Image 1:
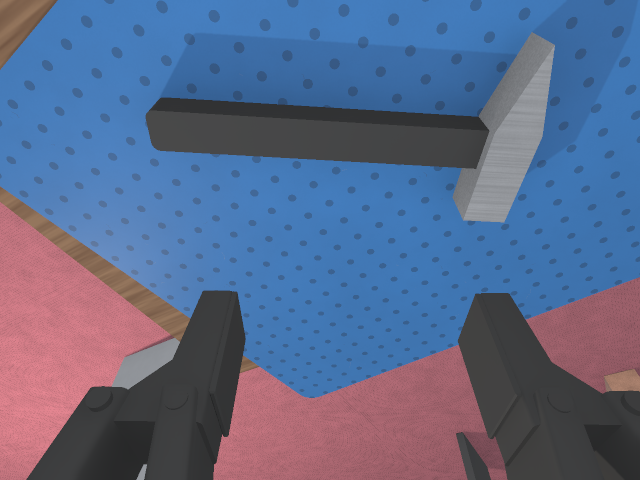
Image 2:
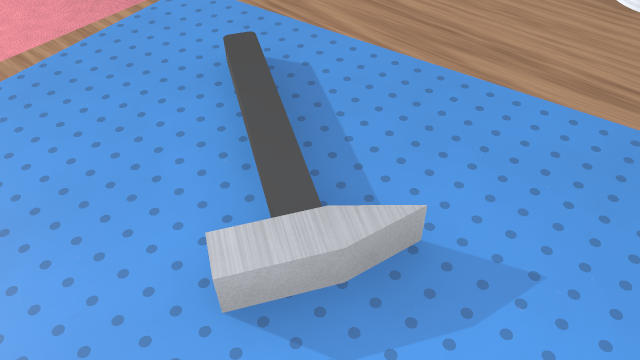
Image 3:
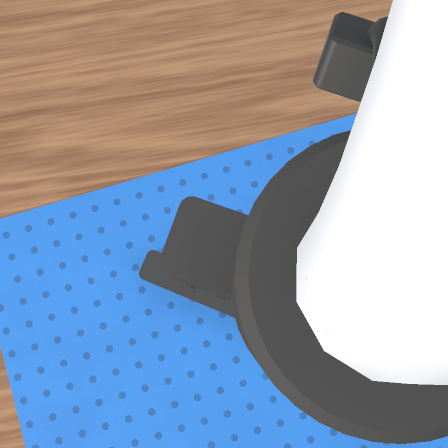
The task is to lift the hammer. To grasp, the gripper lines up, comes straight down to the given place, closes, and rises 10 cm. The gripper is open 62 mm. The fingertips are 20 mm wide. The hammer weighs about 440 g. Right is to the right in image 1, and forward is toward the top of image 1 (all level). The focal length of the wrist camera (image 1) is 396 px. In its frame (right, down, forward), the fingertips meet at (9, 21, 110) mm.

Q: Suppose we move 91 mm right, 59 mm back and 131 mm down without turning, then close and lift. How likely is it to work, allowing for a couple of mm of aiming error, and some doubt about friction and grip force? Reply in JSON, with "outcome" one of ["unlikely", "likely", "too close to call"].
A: {"outcome": "likely"}
